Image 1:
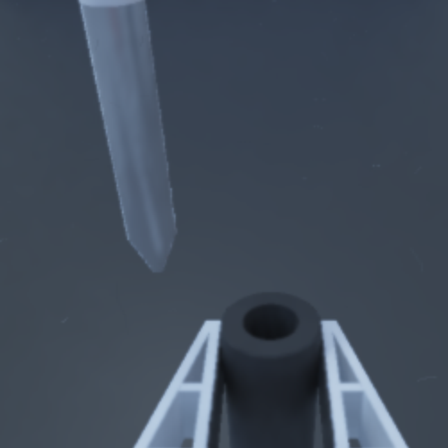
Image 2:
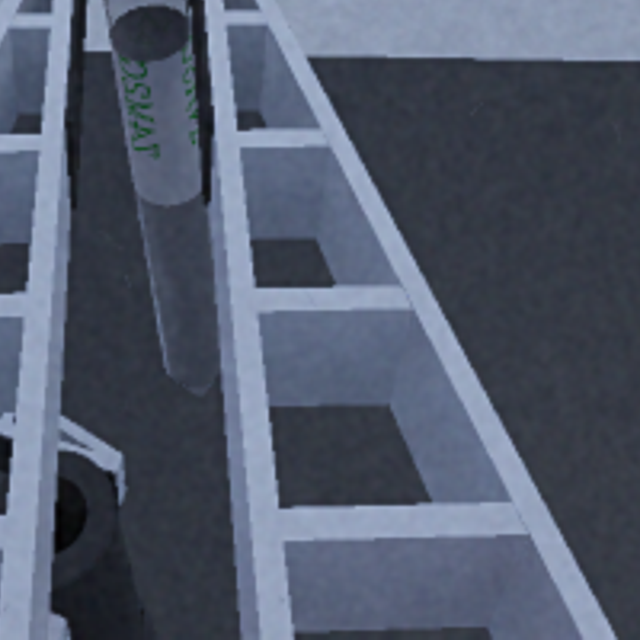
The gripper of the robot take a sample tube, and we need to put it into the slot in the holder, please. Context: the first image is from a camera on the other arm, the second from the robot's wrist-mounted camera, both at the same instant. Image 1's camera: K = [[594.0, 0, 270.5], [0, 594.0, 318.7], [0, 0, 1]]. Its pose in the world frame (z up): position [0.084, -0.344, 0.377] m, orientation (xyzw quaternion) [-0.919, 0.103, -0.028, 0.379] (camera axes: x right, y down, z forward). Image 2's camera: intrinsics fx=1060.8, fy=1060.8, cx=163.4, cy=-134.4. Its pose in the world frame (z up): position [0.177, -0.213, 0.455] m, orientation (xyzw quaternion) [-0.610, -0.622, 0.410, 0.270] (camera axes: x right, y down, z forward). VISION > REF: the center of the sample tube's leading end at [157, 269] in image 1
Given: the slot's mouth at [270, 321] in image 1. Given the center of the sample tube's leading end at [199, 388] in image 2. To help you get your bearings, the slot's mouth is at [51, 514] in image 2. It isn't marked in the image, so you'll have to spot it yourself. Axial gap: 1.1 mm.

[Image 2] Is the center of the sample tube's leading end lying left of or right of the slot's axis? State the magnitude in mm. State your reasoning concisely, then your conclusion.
Tip at [199, 388], slot at [51, 514]
Gap along the axis ≈ 1.1 mm
Pushed straight in, it lands at [199, 392]
Its miss has a component of 170.0 px right
Scale that way ≈ 6.52 px/mm
Offset = 170.0 / 6.52 = 26.1 mm
Answer: 26.1 mm right
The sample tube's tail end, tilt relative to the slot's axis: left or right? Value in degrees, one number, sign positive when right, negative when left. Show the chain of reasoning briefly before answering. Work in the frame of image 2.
Tip at [199, 388]
50 mm back along its center line: [171, 183]
If it were straight, that would be at [175, 185]
The difference has a component of 3.3 px left
At about 7.4 px/mm, that's 3.3 / 7.4 = 0.4 mm
Its tail end leans asin(0.4 / 50) = 0° that way
Answer: 0
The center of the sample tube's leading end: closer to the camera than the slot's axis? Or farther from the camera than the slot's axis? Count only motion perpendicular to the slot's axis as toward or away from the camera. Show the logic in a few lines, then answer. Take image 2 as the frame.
Image 2: tip at [199, 388], slot at [51, 514]
Image 1: tip at [157, 269], slot at [270, 321]
Let g be the gap along the axis, d the offset away from image 2's camera, and s the offset to the right in image 2
s ≈ 26.1 mm
In image 2 it looks 7.5 mm out along the axis: 0.44 g + 0.89 d - 0.14 s = 7.5
In image 1 it looks 11.3 mm out along the axis: 0.76 g - 0.33 d + 0.56 s = 11.3
Solving: g = 0.9 mm, d = 12.1 mm
Answer: farther
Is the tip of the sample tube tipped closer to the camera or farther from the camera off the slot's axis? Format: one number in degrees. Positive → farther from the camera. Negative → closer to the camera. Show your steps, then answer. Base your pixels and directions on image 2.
Tip at [199, 388]
50 mm back along its center line: [171, 183]
If it were straight, that would be at [175, 185]
The difference has a component of 3.5 px farther from the camera
At about 6.03 px/mm, that's 3.5 / 6.03 = 0.6 mm
Its tail end leans asin(0.6 / 50) = 1° that way, so its tip points closer to the camera
Answer: -1
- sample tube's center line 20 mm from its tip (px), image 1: [143, 183]
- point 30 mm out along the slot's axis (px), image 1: [269, 178]
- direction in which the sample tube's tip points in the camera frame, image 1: [0.01, 0.76, 0.65]
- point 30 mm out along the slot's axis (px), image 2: [18, 406]
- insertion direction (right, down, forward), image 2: [0.08, 0.82, 0.56]
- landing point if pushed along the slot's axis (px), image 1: [158, 273]
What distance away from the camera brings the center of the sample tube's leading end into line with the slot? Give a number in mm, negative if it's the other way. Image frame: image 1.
-19.0
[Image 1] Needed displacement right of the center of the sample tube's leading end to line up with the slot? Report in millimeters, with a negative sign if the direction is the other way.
21.6
